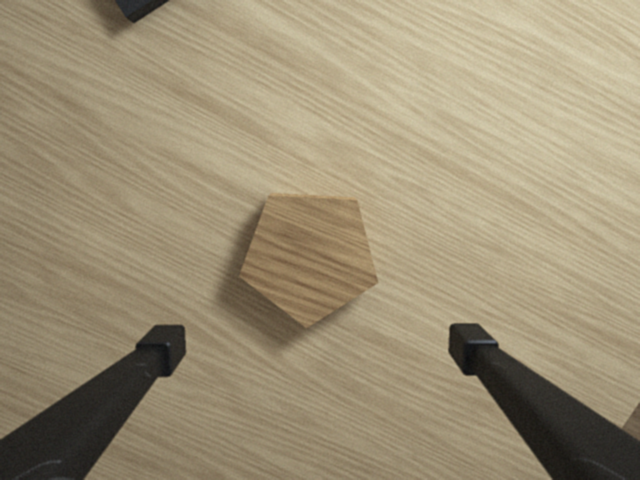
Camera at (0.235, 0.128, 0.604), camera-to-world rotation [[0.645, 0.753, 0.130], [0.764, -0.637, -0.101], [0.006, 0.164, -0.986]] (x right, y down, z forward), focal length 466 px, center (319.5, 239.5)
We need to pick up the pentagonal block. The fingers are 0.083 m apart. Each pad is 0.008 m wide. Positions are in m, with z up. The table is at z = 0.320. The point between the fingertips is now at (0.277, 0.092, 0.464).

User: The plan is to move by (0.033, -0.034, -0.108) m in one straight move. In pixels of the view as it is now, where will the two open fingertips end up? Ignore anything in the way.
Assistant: (234, 347) and (382, 347)

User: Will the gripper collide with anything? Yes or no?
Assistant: No
